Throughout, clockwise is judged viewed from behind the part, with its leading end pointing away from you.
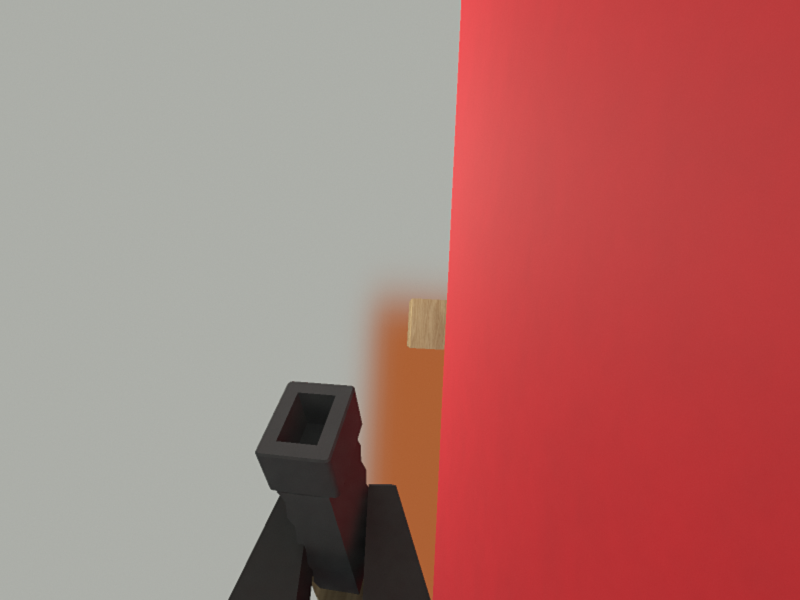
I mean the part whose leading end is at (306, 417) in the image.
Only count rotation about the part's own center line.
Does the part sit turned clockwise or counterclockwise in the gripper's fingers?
Counterclockwise

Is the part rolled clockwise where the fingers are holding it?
No
